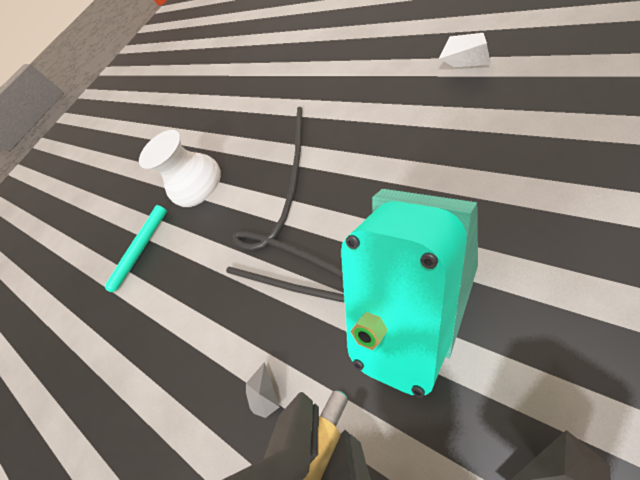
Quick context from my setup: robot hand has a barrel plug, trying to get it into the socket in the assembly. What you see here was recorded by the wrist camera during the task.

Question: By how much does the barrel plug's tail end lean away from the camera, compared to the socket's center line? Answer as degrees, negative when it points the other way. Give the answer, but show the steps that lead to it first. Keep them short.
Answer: If it were straight, the barrel plug would be seen about 61° from end-on
It's seen about 63° from end-on
Its tail end leans 63 - 61 = 2° away from the camera, so its tip points toward the camera
So: 2
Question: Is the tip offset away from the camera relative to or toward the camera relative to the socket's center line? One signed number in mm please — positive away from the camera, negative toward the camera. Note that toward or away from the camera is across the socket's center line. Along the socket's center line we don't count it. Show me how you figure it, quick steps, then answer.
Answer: Tip at (340, 394), socket at (364, 337)
Gap along the axis ≈ 29.0 mm
Pushed straight in, it lands at (380, 334)
Its miss has a component of 11.3 px toward the camera
Scale that way ≈ 1.66 px/mm
Offset = 11.3 / 1.66 = 6.8 mm
So: -6.8
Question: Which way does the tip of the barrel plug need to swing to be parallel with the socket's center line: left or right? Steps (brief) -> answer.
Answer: Tip at (340, 394)
10 mm back along its center line: (326, 423)
If it were straight, that would be at (323, 421)
The difference has a component of 3.9 px right
At about 3.6 px/mm, that's 3.9 / 3.6 = 1.1 mm
Its tail end leans asin(1.1 / 10) = 6° that way, so its tip points left
So: right
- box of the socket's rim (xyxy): [357, 331, 371, 343]
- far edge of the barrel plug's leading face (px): (339, 397)
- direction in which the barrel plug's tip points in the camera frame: [0.47, -0.53, 0.71]
